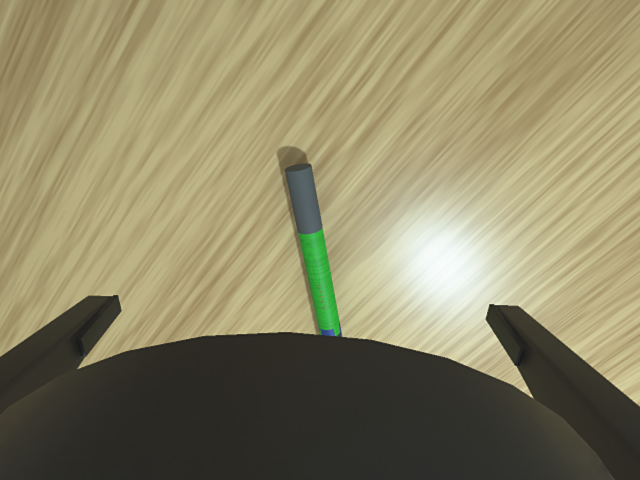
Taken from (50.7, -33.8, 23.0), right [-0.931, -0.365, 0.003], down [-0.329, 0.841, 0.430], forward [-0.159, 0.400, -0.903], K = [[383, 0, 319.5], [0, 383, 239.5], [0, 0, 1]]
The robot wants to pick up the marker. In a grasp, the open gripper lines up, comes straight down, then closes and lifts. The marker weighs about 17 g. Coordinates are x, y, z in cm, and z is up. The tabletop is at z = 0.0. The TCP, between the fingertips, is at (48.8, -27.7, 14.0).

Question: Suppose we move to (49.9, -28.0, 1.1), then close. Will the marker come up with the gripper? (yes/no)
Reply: no
